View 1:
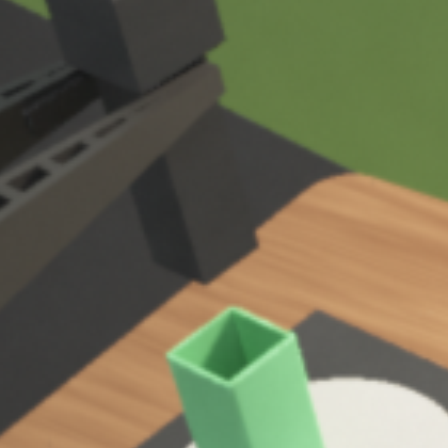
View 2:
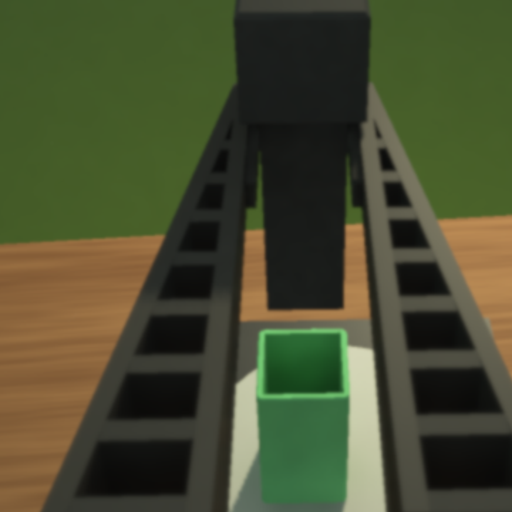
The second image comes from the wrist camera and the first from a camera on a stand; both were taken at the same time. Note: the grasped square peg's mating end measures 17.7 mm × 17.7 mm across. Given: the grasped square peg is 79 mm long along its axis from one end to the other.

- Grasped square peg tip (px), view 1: (207, 257)
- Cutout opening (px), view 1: (230, 345)
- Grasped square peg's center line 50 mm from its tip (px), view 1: (152, 73)
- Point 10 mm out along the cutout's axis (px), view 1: (220, 312)
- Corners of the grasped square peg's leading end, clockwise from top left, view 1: (160, 265), (209, 230), (255, 250), (206, 286)
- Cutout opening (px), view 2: (302, 362)
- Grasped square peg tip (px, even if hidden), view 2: (305, 286)
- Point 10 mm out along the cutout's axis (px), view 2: (302, 335)
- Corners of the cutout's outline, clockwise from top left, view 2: (264, 333), (340, 332), (344, 393), (262, 394)
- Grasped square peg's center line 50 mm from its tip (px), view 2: (303, 111)
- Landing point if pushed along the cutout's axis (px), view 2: (306, 360)
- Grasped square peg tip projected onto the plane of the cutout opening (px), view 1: (233, 345)
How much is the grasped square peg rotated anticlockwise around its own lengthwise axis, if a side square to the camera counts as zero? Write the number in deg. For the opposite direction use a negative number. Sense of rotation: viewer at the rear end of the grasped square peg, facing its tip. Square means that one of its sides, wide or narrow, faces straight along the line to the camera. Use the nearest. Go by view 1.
33
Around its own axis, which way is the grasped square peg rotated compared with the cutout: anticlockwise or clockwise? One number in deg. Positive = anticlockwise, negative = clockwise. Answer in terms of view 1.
0
